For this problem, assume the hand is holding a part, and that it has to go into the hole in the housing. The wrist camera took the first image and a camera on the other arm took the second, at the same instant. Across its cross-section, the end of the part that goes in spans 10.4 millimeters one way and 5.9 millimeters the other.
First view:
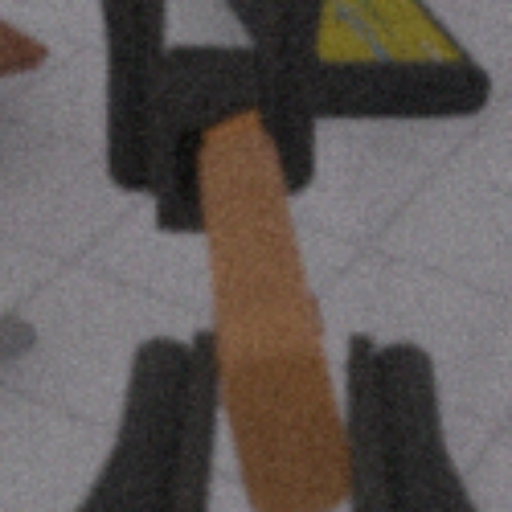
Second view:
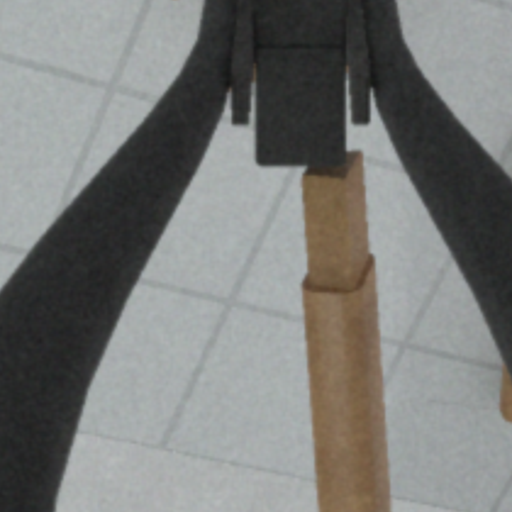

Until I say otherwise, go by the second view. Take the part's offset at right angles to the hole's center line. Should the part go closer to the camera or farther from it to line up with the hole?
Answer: Farther

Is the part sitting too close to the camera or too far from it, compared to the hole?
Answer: Too close

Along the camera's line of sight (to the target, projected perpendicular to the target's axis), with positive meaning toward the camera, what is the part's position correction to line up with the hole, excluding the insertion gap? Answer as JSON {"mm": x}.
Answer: {"mm": -1}

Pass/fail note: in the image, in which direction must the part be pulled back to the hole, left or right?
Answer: Left

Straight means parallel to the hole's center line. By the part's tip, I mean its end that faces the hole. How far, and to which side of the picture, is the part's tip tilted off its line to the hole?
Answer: 3.8° to the left

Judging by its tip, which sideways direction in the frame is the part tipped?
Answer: Left

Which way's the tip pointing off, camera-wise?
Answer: Away from the camera.

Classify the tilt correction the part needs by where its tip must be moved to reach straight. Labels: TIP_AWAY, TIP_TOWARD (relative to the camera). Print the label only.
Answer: TIP_TOWARD

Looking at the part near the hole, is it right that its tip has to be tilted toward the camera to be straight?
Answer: Yes
